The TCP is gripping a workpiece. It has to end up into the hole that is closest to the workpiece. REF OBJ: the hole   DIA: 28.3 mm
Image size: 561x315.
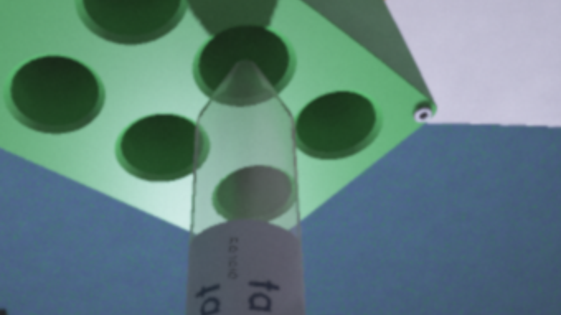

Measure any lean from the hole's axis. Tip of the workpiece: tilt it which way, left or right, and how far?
8° to the left
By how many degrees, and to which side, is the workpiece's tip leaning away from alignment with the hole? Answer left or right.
8 degrees, right
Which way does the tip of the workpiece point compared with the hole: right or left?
Right
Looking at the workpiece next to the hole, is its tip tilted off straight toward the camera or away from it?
Its tip is tilted off toward the camera.
